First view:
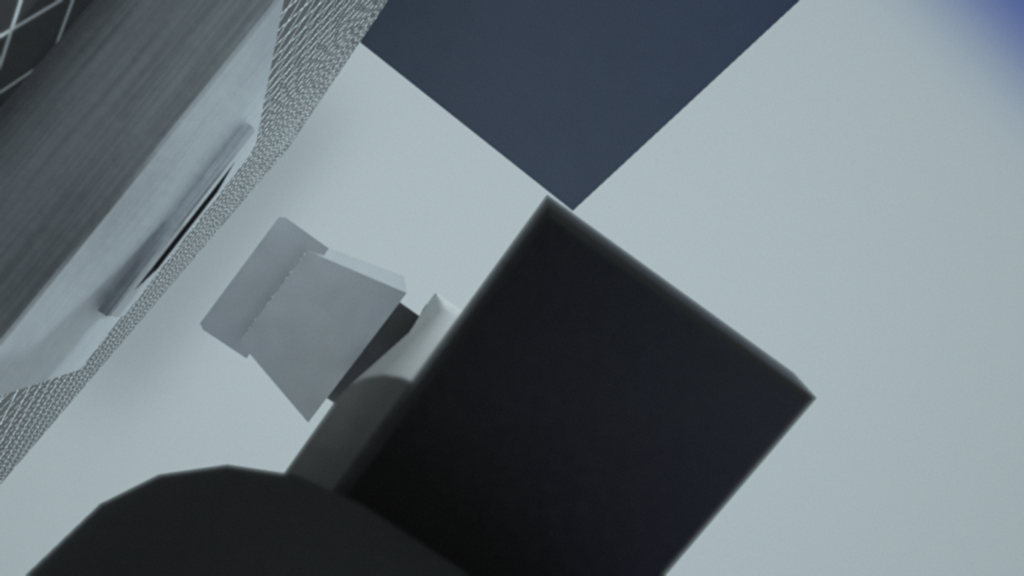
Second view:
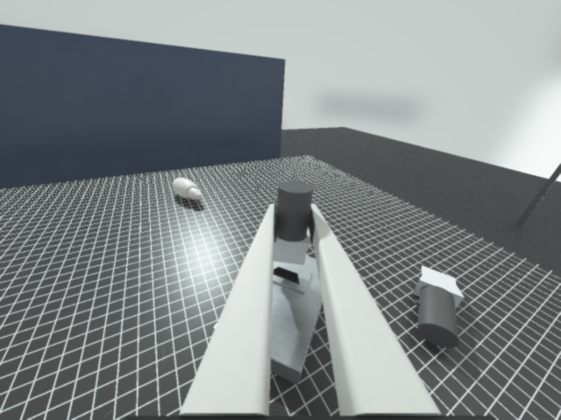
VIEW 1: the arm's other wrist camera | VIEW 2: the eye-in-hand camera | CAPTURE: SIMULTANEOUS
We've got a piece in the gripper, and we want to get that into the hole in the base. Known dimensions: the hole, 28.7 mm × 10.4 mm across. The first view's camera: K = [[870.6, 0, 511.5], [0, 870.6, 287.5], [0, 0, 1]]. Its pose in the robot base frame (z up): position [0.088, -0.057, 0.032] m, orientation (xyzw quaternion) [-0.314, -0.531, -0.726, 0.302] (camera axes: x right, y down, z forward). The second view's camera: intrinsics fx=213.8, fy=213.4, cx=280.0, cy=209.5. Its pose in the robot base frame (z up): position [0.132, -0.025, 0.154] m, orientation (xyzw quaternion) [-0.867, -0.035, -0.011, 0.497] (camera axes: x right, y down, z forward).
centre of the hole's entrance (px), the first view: [186, 227]
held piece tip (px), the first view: [242, 266]
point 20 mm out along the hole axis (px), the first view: [280, 291]
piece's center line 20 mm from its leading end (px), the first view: [330, 326]
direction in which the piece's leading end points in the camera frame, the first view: [-0.78, -0.58, -0.23]
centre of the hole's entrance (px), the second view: [285, 274]
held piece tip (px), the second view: [288, 259]
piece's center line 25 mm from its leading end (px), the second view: [291, 235]
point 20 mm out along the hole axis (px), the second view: [287, 256]
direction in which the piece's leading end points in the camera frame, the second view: [-0.05, 0.86, 0.51]
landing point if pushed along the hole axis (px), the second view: [287, 269]
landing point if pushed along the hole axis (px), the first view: [188, 229]
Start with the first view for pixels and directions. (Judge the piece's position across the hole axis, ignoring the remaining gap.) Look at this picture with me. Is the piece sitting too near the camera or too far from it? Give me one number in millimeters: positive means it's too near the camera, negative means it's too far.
-5.2 mm
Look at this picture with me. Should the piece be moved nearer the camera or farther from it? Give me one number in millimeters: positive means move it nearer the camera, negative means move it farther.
+5.2 mm
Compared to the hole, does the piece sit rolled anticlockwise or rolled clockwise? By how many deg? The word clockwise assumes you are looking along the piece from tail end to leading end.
16 deg anticlockwise
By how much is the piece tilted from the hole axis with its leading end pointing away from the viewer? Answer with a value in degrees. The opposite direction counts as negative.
0
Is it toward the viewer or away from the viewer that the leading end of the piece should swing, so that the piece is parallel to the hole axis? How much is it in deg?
0 deg
